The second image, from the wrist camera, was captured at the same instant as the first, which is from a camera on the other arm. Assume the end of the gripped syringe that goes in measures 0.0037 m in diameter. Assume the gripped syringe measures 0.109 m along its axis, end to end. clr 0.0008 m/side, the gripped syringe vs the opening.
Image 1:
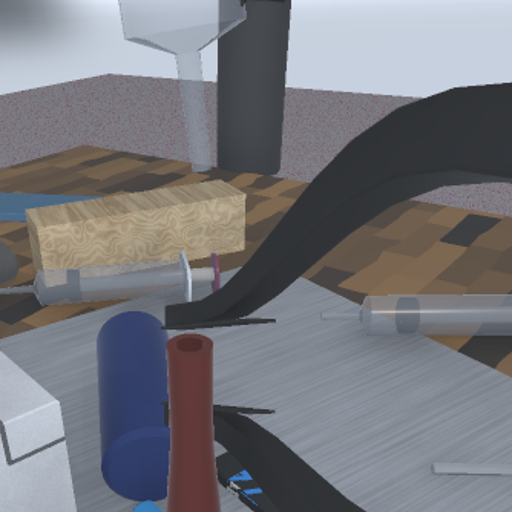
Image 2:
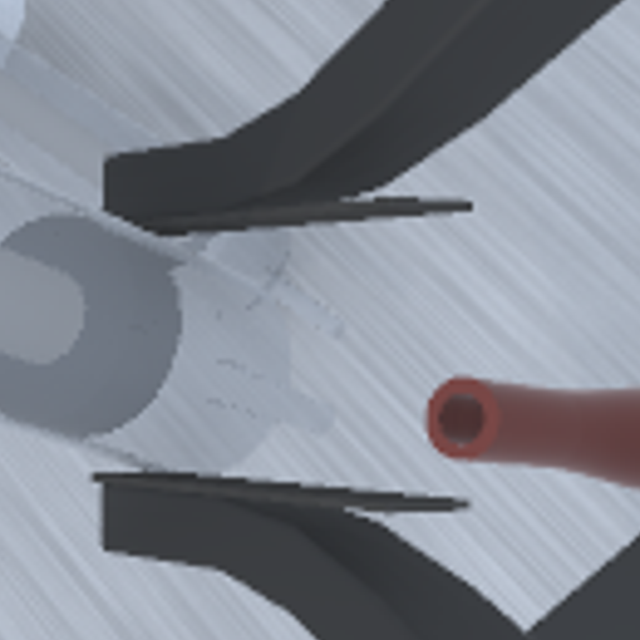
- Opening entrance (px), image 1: x=189, y=344
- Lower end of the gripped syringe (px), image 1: x=201, y=169
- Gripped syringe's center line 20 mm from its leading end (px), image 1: x=184, y=25
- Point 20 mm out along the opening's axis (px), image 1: x=187, y=236
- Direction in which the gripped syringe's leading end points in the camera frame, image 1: [0.15, 0.88, 0.45]
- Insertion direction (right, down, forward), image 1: [0.04, 0.84, 0.54]
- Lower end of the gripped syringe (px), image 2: x=320, y=418
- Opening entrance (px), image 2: x=461, y=418
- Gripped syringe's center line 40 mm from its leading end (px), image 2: x=44, y=316
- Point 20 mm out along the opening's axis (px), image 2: x=351, y=406
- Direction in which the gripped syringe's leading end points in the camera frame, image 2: [0.58, 0.20, 0.79]
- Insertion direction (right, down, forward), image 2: [0.64, 0.07, 0.77]
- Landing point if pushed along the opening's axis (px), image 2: x=489, y=435
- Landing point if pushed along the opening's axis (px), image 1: x=203, y=337
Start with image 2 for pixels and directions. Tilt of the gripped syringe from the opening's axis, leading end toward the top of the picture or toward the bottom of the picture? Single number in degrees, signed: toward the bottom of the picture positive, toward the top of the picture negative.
7.8
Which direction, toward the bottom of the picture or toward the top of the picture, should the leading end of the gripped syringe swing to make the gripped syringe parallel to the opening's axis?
Up
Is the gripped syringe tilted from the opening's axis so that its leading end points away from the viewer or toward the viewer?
Away
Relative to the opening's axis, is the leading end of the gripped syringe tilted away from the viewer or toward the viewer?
Away
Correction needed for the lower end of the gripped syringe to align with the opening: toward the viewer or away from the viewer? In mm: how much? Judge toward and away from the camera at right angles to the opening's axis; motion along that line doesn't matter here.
Away, 3.4 mm
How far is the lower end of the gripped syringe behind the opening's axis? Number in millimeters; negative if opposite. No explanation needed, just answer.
-3.4
